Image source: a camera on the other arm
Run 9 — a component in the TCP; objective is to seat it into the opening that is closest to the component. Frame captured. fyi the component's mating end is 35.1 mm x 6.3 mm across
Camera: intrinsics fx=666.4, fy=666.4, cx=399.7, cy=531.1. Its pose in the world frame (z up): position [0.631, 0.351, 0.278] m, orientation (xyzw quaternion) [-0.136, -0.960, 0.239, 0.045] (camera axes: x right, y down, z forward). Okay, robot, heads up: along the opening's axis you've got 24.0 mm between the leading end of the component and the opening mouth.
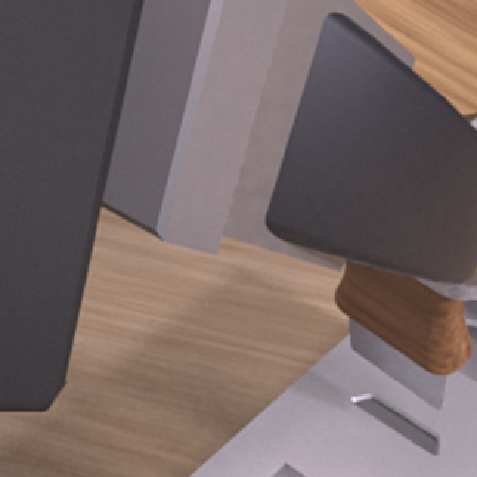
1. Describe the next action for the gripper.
Swing the component's rear end 10° to the far side, pivoting on its tip. Then guide it straight in.

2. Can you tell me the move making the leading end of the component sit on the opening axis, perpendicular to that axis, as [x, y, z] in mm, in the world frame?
[0.0, 0.0, 0.0]

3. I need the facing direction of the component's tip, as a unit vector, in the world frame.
[-0.05, -0.17, -0.98]
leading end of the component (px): (400, 373)
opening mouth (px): (399, 421)
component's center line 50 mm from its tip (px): (404, 260)
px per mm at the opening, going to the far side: 2.4
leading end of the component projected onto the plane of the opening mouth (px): (399, 421)
